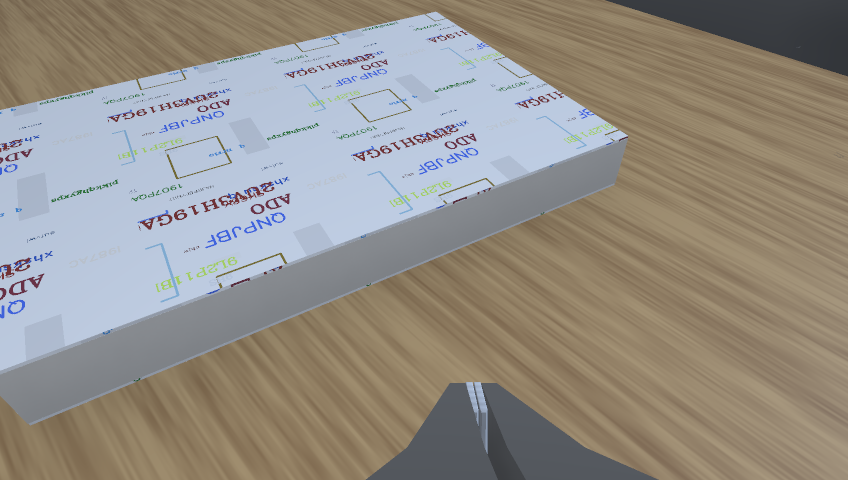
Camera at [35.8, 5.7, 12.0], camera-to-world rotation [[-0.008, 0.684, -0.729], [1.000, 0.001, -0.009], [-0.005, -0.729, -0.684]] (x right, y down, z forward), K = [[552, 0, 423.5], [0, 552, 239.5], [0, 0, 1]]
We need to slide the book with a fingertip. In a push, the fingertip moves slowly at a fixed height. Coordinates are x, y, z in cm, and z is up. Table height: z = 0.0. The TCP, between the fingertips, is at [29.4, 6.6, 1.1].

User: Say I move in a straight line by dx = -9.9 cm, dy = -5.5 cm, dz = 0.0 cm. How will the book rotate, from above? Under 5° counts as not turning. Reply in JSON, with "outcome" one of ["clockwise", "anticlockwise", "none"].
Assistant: {"outcome": "none"}
